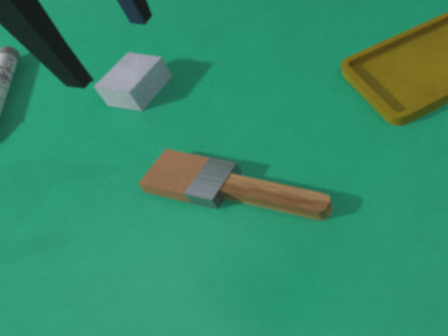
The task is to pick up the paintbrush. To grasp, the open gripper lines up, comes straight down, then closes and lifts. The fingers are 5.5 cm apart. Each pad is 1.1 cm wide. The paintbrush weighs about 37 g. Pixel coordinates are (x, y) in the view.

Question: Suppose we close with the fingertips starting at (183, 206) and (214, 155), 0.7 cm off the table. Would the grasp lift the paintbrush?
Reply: Yes
